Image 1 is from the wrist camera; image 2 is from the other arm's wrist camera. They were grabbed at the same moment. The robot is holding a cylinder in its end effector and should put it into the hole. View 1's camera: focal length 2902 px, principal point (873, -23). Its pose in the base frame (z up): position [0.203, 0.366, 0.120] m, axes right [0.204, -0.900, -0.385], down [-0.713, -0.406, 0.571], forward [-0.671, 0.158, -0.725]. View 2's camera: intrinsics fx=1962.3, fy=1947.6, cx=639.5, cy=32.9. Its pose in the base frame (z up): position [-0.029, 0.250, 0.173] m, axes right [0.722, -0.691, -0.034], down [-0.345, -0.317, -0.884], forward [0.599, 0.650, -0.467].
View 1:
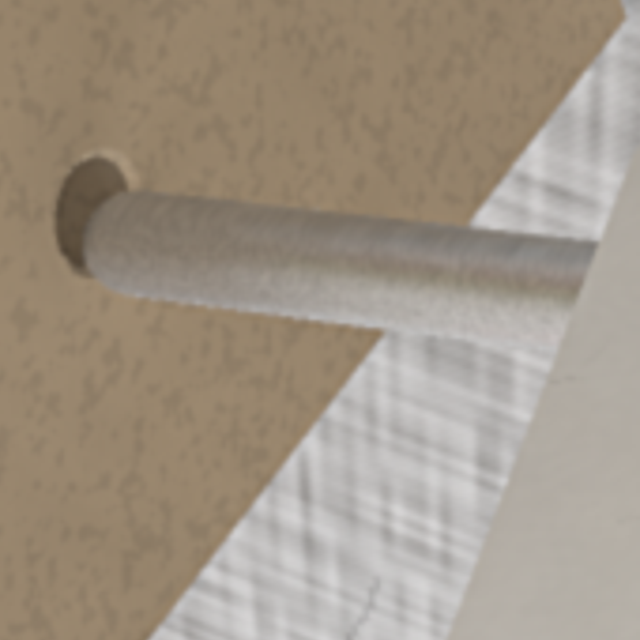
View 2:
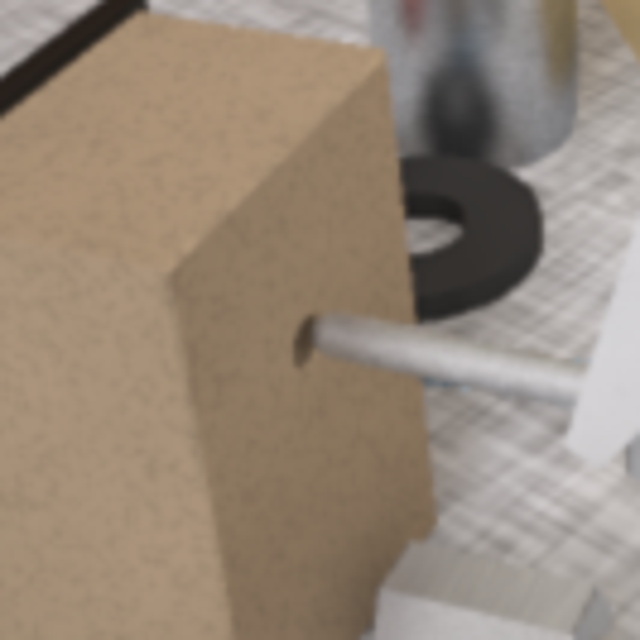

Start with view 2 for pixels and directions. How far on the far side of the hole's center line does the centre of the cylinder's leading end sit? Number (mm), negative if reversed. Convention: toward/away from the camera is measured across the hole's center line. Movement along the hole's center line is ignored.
-1
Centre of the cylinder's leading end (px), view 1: (96, 238)
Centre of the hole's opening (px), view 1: (99, 213)
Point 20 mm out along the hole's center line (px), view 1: (392, 247)
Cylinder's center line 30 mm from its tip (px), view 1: (553, 293)
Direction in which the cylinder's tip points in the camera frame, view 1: [-0.90, -0.06, 0.43]
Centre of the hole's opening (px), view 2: (307, 343)
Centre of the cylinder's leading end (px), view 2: (316, 330)
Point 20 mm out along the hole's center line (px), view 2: (452, 373)
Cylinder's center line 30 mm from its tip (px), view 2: (537, 377)
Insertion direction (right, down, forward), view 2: [-0.94, -0.14, 0.32]
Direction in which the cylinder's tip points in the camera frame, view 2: [-0.94, -0.14, 0.32]
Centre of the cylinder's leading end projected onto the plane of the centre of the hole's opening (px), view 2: (306, 328)
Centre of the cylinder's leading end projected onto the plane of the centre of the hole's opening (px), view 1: (77, 235)
